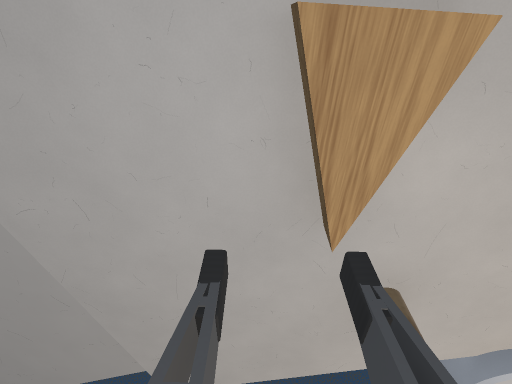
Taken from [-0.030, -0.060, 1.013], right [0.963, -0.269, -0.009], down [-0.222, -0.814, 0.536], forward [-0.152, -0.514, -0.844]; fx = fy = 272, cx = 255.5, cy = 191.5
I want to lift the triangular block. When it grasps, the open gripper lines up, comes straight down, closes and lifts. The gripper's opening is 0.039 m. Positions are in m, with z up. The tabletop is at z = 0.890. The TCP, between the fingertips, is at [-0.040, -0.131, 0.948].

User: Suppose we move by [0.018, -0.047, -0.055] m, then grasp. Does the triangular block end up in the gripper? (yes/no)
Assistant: no

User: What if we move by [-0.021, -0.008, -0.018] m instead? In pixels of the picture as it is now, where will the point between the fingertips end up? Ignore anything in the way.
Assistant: [236, 252]

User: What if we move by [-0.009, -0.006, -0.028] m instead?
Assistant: [263, 229]
